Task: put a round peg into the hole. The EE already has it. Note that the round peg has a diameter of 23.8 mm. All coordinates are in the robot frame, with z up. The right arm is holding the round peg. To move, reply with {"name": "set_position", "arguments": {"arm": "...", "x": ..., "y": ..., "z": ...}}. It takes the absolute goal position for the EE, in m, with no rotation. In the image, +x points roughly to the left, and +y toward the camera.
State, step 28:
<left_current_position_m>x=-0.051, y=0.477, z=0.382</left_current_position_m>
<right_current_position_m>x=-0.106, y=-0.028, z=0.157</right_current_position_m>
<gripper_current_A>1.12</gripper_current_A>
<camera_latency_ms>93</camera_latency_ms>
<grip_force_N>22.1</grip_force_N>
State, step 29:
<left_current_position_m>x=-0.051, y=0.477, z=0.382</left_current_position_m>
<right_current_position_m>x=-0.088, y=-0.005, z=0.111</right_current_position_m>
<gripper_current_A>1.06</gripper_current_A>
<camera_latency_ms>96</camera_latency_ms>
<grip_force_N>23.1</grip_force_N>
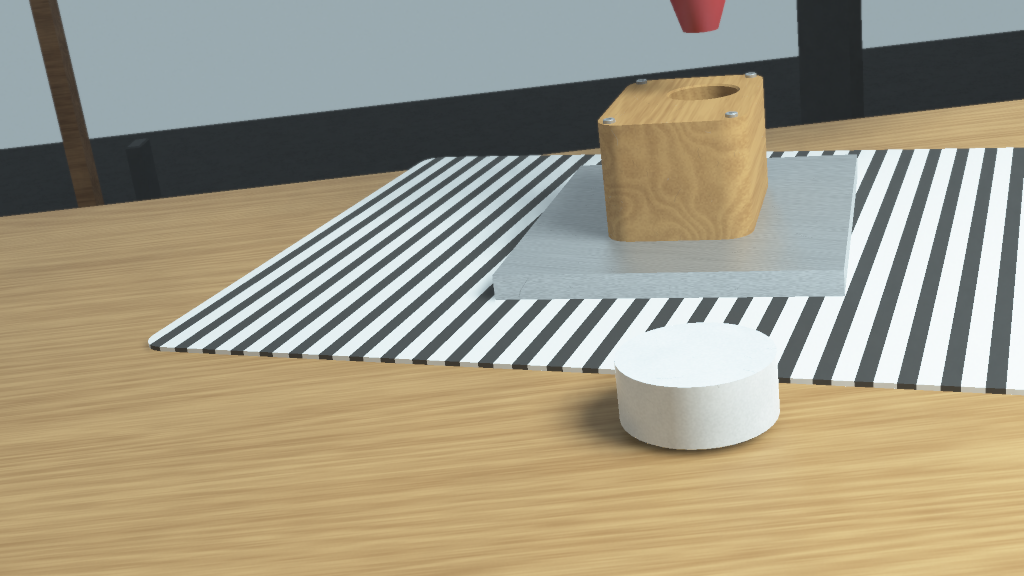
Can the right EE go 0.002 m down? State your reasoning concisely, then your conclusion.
Now at x=-0.088, y=-0.005, z=0.111
Move by x=0.000, y=0.000, z=-0.002
x: -0.088 + 0.000 = -0.088
y: -0.005 + 0.000 = -0.005
z: 0.111 - 0.002 = 0.109
So: {"name": "set_position", "arguments": {"arm": "right", "x": -0.088, "y": -0.005, "z": 0.109}}
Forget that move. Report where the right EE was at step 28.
x=-0.106, y=-0.028, z=0.157
